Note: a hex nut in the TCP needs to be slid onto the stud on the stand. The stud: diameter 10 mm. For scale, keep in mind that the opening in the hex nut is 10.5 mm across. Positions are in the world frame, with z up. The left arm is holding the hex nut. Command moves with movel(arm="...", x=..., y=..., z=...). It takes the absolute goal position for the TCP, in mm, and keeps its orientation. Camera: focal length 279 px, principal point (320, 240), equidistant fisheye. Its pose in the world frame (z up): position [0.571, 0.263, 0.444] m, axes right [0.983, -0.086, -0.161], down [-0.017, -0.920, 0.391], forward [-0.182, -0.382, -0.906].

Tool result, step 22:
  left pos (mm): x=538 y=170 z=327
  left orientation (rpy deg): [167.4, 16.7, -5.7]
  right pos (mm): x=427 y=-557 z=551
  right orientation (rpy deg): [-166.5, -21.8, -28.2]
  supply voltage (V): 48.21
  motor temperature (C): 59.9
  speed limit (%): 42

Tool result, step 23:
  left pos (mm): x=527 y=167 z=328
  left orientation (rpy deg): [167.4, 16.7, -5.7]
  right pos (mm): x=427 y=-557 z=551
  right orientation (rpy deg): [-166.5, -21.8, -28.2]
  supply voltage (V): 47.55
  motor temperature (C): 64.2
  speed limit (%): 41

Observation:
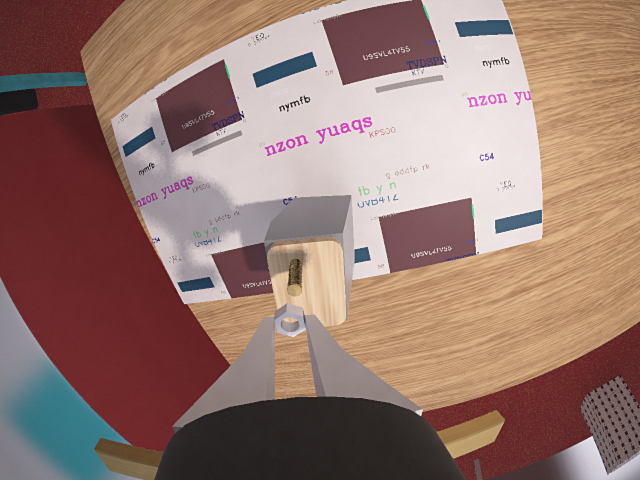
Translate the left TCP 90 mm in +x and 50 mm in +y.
movel(arm="left", x=617, y=217, z=328)
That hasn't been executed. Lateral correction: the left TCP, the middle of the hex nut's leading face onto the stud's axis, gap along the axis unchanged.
movel(arm="left", x=529, y=168, z=328)
